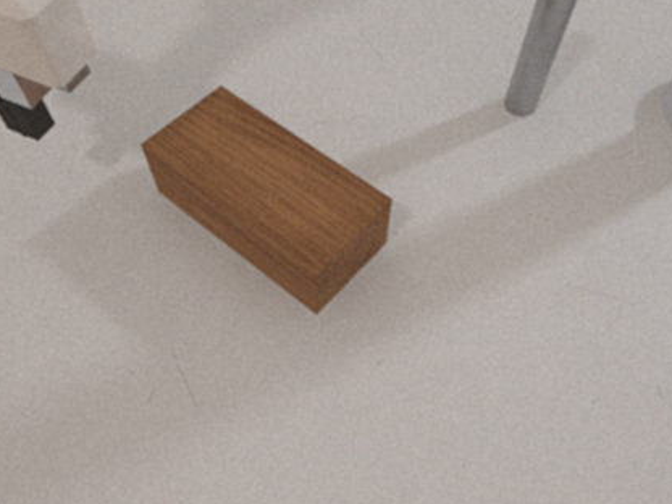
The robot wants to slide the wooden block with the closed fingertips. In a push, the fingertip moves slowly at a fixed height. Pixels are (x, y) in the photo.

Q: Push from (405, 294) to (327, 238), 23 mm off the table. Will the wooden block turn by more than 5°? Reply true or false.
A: false
